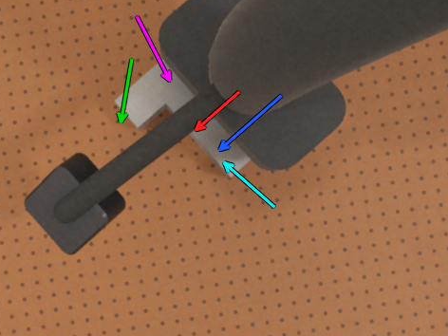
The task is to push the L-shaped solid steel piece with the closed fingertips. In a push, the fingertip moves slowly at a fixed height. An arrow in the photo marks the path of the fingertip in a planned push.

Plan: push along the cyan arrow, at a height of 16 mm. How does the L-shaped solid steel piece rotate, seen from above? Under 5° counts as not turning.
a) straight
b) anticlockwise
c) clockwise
a
